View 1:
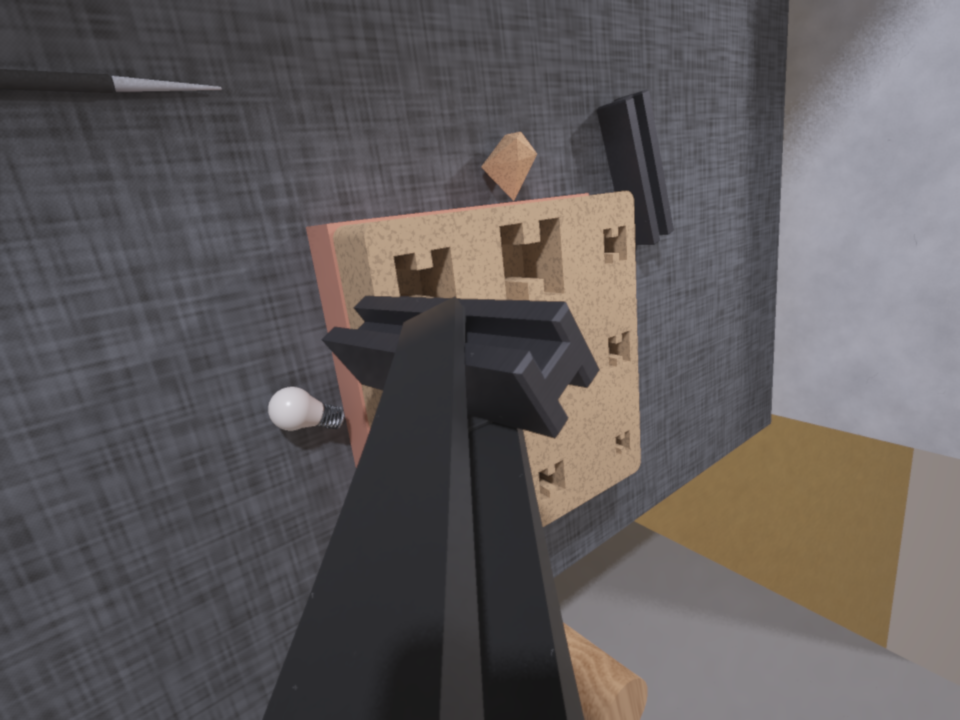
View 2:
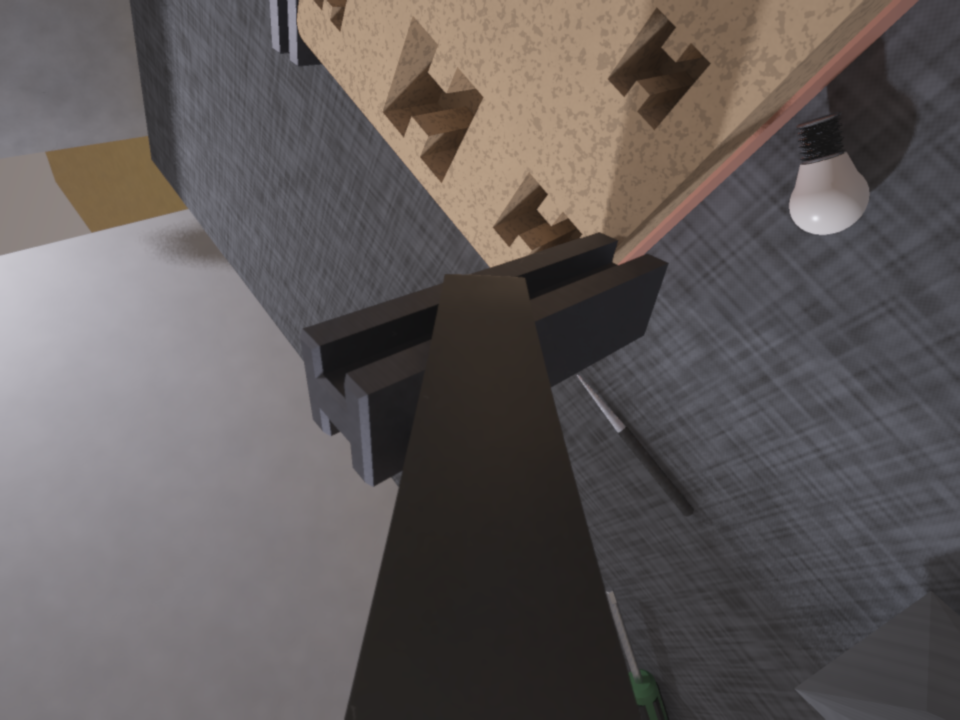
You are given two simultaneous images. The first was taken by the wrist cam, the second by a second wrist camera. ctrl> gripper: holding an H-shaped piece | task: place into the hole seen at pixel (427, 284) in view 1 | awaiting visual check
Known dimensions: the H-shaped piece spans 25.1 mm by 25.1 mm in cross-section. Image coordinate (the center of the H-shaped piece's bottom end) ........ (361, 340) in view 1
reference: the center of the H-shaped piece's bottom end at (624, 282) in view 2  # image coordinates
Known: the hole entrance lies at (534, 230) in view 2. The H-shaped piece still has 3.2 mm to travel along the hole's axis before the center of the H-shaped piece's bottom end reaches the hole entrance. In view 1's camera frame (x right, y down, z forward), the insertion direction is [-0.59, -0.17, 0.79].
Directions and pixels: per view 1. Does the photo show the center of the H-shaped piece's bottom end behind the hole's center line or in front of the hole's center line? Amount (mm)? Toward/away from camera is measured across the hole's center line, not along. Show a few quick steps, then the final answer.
View 1: tip at (361, 340), hole at (427, 284)
View 2: tip at (624, 282), hole at (534, 230)
Let g be the gap along the axis, d the offset away from view 1's camera, and s the offset downward in view 1
s ≈ 28.1 mm
In view 1 it looks -24.2 mm out along the axis: 0.5 g + 0.86 d - 0.11 s = -24.2
In view 2 it looks -19.4 mm out along the axis: 0.65 g - 0.76 s = -19.4
Solving: g = 3.0 mm, d = -26.3 mm
So: in front, 26.3 mm

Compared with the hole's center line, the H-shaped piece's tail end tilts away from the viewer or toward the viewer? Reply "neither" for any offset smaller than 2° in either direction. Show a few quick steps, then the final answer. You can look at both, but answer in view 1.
If it were straight, the H-shaped piece would be seen about 24° from end-on
It's seen about 30° from end-on
Its tail end leans 30 - 24 = 6° away from the viewer, so its tip points toward the viewer
So: away

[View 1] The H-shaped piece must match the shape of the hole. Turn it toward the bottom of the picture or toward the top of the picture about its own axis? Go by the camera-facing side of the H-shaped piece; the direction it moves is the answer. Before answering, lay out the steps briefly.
Across its tip, its midline runs from (342, 360) to (380, 320)
Matched to the hole, that would run from (336, 347) to (385, 333)
So it's rolled about 30° toward the bottom of the picture
So: up

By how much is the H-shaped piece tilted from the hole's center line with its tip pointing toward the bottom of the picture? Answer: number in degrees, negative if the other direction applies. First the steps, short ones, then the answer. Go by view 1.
Tip at (361, 340)
50 mm back along its center line: (440, 352)
If it were straight, that would be at (424, 361)
The difference has a component of 11.1 px toward the top of the picture
At about 3.09 px/mm, that's 11.1 / 3.09 = 3.6 mm
Its tail end leans asin(3.6 / 50) = 4° that way, so its tip points toward the bottom of the picture
So: 4
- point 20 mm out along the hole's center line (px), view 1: (452, 286)
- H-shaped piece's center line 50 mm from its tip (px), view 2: (510, 332)
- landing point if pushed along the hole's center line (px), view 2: (629, 279)
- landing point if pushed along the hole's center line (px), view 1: (358, 339)
